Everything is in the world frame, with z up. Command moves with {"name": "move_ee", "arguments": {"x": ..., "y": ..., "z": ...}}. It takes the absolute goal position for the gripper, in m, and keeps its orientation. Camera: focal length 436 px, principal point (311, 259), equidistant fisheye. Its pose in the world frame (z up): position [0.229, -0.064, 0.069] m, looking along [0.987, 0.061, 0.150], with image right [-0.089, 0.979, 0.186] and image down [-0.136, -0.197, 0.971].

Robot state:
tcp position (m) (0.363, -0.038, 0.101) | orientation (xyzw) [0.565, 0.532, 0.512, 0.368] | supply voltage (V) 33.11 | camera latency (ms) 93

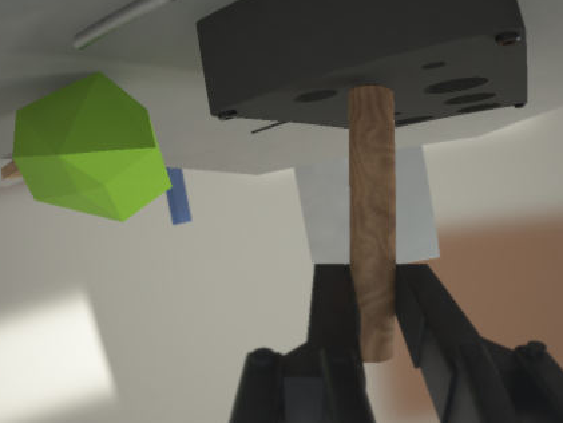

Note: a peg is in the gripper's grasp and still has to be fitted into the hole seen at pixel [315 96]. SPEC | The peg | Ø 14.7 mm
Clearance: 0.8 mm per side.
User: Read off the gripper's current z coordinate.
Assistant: 0.101 m

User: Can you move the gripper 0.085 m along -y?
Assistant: {"name": "move_ee", "arguments": {"x": 0.363, "y": -0.123, "z": 0.101}}
